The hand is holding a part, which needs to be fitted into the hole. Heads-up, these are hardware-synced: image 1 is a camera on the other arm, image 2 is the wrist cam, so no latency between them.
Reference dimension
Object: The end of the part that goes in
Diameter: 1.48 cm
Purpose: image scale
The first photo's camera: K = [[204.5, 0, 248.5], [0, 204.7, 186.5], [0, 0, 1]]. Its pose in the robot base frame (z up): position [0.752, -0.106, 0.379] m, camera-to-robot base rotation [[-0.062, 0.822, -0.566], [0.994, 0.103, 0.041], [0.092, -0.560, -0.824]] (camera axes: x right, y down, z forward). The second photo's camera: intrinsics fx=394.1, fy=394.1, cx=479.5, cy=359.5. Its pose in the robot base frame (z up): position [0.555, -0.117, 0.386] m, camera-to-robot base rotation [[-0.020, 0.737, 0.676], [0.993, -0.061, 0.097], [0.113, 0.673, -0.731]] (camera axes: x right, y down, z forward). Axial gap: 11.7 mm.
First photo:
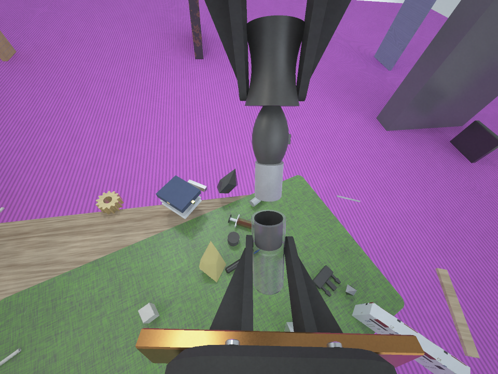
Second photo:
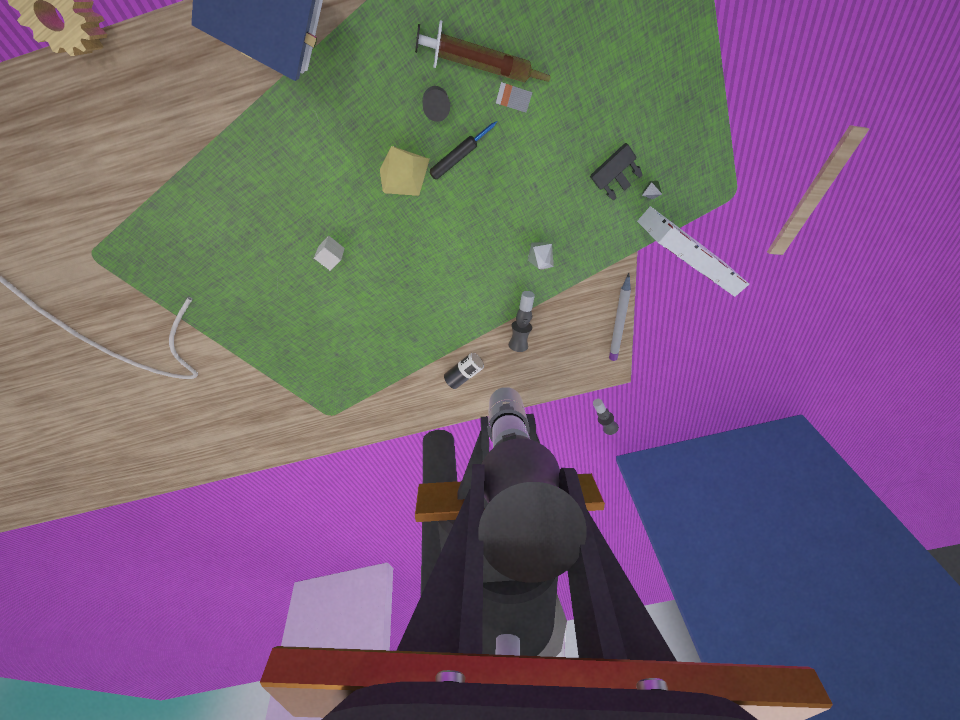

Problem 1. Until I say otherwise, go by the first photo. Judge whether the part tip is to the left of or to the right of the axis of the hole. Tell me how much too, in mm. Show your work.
Tip at [267, 196], hole at [268, 217]
Gap along the axis ≈ 11.7 mm
Pushed straight in, it lands at [267, 215]
Its miss has a component of 0.7 px left
Scale that way ≈ 1.77 px/mm
Offset = 0.7 / 1.77 = 0.4 mm
Final answer: Left, 0.4 mm

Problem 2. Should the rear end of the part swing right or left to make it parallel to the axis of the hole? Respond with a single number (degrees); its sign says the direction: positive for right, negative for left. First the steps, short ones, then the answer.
Tip at [267, 196]
50 mm back along its center line: [272, 97]
If it were straight, that would be at [268, 97]
The difference has a component of 4.0 px right
At about 2.16 px/mm, that's 4.0 / 2.16 = 1.9 mm
Its rear end leans asin(1.9 / 50) = 2° that way, so its tip points left
Final answer: -2

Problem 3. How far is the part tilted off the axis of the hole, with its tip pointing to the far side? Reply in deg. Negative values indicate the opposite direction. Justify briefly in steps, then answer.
If it were straight, the part would be seen about 66° from end-on
It's seen about 67° from end-on
Its rear end leans 67 - 66 = 1° to the far side, so its tip points to the near side
Final answer: -1
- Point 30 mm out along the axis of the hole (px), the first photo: [268, 165]
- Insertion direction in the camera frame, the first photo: [0.03, 0.93, 0.36]
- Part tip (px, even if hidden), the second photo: [508, 431]
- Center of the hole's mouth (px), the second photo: [508, 429]
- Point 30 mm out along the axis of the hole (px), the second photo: [511, 454]
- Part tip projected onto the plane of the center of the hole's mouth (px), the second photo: [508, 423]
